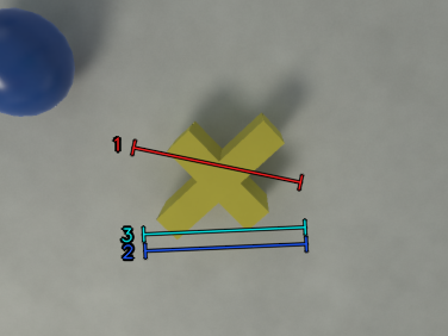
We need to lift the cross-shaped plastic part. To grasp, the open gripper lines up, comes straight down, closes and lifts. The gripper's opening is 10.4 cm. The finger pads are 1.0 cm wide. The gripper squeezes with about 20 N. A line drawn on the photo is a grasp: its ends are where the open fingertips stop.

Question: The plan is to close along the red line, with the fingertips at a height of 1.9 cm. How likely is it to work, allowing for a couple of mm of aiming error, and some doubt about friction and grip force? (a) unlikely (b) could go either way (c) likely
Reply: c
